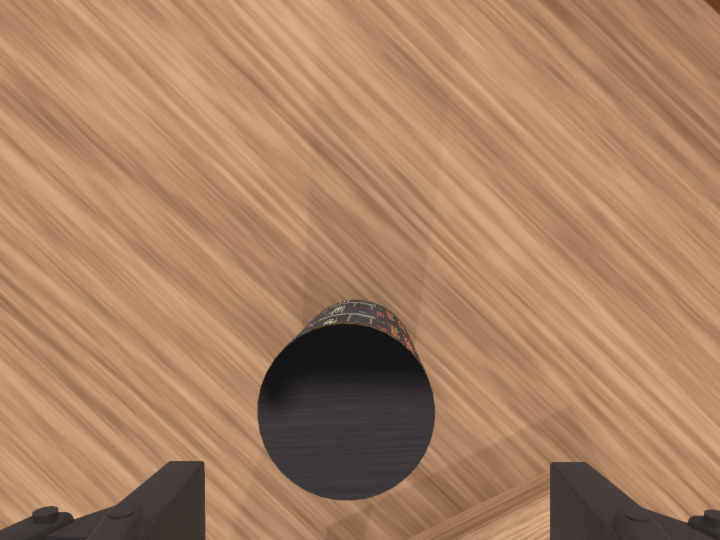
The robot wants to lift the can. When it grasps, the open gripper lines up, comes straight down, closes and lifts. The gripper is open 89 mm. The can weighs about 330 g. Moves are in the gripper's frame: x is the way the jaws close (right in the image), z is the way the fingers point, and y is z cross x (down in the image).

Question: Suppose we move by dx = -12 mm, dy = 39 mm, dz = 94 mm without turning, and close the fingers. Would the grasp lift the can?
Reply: No.

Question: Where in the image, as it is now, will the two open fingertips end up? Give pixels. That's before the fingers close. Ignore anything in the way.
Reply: (244, 497) and (453, 498)
